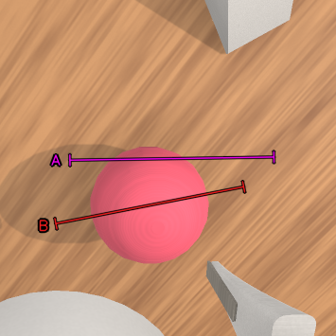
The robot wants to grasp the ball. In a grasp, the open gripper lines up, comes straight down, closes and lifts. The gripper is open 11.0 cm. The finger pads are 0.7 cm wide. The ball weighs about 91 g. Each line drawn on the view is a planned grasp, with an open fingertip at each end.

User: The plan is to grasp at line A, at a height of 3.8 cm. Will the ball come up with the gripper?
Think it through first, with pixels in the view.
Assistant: Open fingertips: [69, 160] and [273, 157]
Way in: clear.
The fingers overlap it by 1.7 cm from their tips.
They only catch its edge, so the first finger pushes it aside.
Answer: No.
